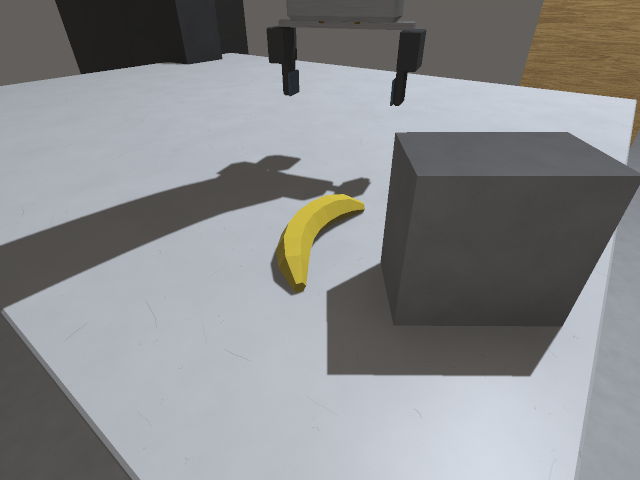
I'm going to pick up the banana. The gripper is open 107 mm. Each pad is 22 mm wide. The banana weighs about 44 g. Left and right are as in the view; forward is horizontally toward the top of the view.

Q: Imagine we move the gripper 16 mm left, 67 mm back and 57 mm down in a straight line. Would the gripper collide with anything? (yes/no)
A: no
